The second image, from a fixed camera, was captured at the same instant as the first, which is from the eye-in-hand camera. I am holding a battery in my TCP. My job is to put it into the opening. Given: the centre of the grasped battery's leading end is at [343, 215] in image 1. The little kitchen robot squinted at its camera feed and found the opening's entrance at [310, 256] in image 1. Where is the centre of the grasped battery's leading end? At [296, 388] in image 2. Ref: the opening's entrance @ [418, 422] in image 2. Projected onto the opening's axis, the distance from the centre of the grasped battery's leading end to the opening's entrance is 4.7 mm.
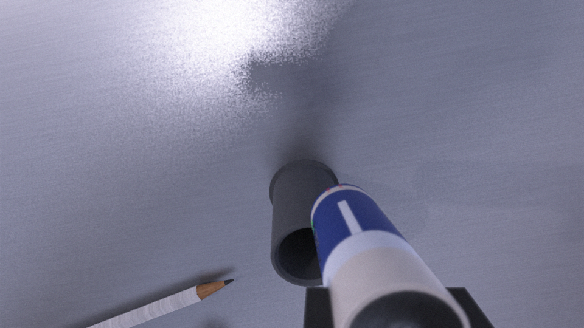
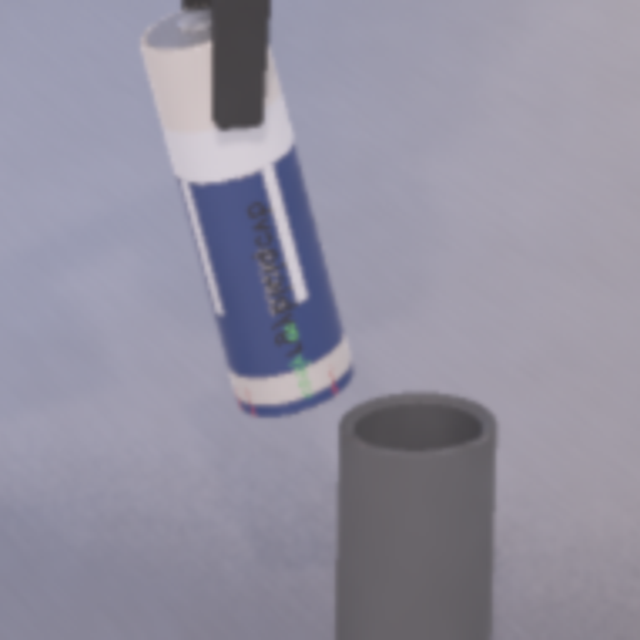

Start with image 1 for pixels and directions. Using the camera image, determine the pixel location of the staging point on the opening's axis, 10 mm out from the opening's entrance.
[312, 275]
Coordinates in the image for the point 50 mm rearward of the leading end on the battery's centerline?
[377, 287]
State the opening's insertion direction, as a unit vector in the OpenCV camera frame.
[-0.02, -0.43, 0.90]
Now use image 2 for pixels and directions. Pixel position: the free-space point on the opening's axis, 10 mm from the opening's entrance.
[419, 367]
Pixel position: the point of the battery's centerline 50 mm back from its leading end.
[227, 130]
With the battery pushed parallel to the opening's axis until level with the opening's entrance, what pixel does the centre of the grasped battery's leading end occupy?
[296, 413]
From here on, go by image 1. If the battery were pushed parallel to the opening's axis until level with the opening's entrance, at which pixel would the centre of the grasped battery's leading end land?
[341, 208]
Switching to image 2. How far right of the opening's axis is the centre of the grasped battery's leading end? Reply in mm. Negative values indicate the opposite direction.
-21
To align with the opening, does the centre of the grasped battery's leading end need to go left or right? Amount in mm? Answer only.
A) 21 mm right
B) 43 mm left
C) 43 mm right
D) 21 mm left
A
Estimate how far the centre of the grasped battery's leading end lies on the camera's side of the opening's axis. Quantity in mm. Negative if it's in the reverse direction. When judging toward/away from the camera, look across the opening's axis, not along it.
-4
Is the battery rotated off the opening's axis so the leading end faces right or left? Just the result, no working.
right
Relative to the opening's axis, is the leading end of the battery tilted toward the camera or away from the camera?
away
